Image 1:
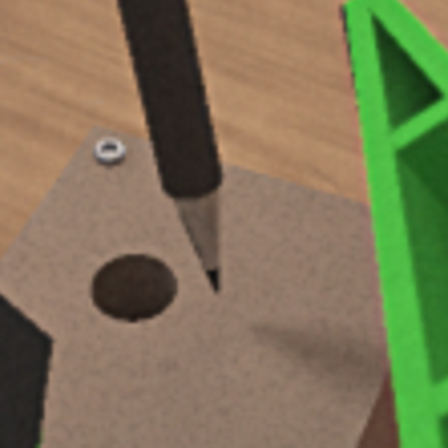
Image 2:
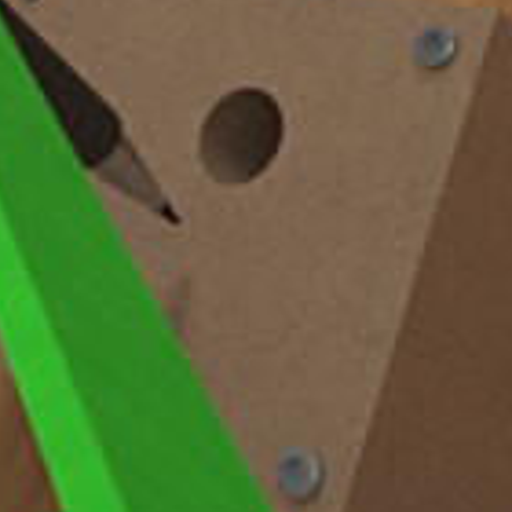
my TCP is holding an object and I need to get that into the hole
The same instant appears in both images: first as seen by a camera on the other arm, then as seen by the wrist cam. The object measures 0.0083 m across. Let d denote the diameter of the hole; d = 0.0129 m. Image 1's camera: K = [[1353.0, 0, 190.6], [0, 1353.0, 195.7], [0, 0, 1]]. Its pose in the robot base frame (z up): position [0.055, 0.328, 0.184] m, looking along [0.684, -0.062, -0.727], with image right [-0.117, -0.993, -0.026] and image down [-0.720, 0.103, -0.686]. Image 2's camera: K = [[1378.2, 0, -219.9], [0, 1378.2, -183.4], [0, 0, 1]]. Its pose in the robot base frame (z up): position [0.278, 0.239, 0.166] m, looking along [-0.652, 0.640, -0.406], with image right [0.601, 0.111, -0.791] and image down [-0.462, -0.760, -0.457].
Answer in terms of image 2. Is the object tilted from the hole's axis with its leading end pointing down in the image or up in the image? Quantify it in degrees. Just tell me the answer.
down, 13°

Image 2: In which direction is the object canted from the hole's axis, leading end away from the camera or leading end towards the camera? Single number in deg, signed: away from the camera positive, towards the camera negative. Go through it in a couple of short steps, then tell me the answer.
If it were straight, the object would be seen about 45° from end-on
It's seen about 42° from end-on
Its tail end leans 45 - 42 = 3° towards the camera, so its leading end points away from the camera
=> 3
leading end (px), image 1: (216, 290)
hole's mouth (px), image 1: (133, 287)
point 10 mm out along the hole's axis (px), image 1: (129, 242)
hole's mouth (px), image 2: (239, 135)
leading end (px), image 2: (177, 222)
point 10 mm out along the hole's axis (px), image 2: (186, 105)
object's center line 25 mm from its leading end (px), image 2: (64, 111)
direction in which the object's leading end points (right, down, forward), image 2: [0.64, 0.63, 0.43]
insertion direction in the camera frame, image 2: [0.79, 0.46, 0.41]
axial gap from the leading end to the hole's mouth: 5.2 mm
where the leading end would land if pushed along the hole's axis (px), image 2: (205, 236)
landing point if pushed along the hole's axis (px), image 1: (217, 313)
